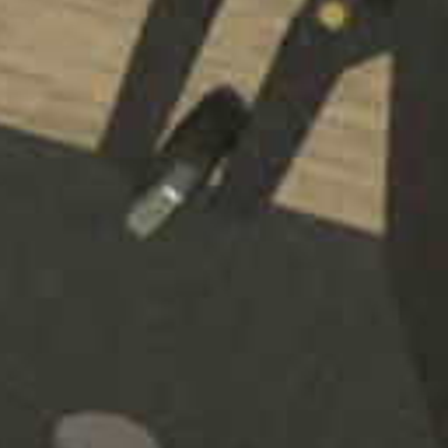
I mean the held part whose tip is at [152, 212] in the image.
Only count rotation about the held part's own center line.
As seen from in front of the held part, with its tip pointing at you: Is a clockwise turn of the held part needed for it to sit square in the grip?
no
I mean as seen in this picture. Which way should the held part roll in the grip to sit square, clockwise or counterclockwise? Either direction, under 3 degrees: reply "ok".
counterclockwise
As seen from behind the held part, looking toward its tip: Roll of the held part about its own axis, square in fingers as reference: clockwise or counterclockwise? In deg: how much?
counterclockwise, 17.9 degrees
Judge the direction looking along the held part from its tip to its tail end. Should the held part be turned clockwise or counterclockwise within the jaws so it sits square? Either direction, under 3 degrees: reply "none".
counterclockwise
